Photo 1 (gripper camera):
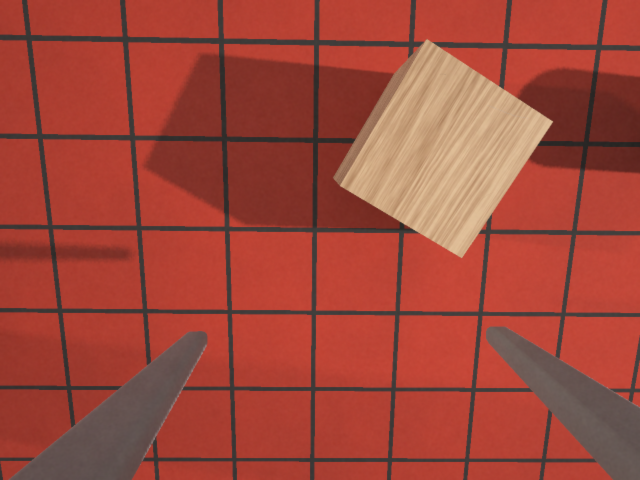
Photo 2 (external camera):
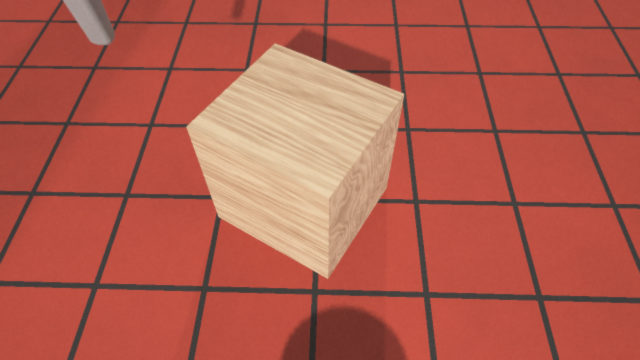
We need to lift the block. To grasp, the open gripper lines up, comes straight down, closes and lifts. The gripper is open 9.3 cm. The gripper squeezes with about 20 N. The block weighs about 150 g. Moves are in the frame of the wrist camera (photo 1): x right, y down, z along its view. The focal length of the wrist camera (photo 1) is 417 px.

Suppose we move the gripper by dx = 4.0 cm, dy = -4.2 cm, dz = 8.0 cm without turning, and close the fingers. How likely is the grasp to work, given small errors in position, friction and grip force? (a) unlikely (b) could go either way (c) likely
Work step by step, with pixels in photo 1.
Open fingertips: [325, 222] and [501, 220]
Their height above the table: 1.8 cm
Way in: clear.
The fingers overlap it by 4.7 cm from their tips.
They meet a corner or a slope.
That's too steep for friction to hold.
Answer: a

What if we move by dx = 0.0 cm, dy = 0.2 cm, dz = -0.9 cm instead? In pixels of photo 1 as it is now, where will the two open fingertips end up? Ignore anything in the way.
[200, 351] and [497, 346]

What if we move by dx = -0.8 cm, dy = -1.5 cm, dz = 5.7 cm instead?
[223, 278] and [421, 275]

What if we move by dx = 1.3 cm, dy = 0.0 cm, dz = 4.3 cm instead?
[264, 315] and [476, 312]

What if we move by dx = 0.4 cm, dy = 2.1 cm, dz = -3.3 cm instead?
[188, 450] and [553, 443]

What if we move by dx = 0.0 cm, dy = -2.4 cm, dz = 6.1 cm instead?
[241, 259] and [434, 256]

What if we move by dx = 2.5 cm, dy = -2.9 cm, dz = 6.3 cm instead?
[294, 247] and [486, 244]
